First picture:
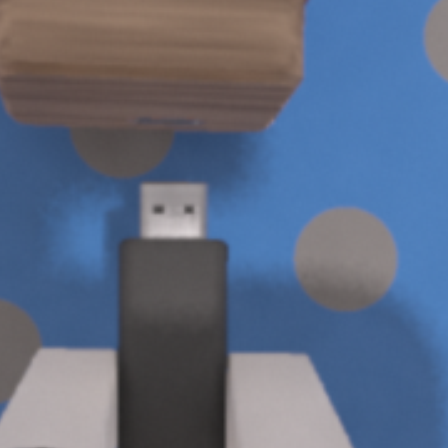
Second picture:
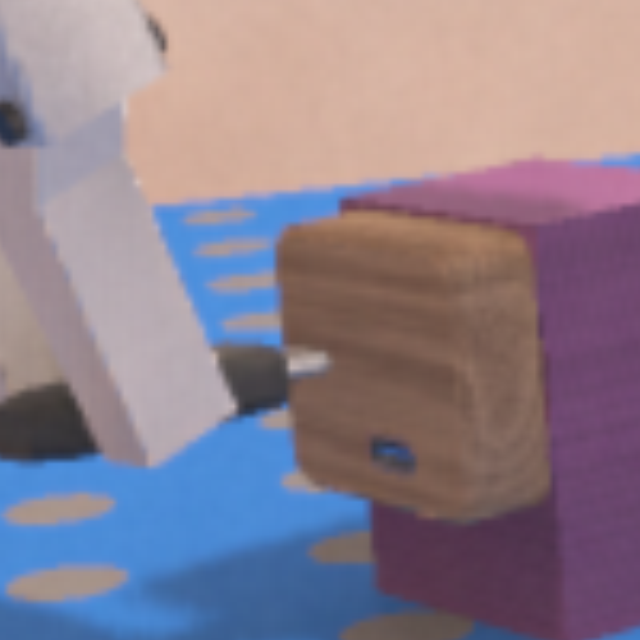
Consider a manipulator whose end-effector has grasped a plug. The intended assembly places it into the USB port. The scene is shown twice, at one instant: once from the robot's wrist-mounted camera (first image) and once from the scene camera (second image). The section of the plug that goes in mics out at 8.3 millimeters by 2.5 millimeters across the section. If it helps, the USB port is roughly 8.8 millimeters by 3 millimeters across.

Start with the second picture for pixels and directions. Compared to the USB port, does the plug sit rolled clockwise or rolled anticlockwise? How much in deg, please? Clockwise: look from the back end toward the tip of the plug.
3° anticlockwise

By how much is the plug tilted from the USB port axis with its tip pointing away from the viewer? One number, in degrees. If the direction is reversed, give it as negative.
1

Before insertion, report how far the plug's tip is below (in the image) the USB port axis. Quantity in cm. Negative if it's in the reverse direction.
-1.24

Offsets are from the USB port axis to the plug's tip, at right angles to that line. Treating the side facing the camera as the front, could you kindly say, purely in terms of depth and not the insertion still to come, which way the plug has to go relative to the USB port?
Toward the back

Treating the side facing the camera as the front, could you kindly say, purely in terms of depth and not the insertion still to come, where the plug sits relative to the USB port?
In front of it
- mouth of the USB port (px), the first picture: (166, 121)
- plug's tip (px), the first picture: (174, 183)
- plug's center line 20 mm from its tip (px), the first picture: (172, 348)
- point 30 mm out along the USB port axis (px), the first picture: (161, 349)
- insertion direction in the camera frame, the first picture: [0.02, -1.00, -0.01]
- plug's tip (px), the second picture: (309, 360)
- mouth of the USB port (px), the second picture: (390, 453)
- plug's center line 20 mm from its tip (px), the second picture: (159, 397)
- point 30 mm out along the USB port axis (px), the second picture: (169, 511)
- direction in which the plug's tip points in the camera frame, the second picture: [0.79, -0.23, 0.56]
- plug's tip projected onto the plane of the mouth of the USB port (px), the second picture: (382, 343)
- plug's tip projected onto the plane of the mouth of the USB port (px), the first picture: (176, 100)
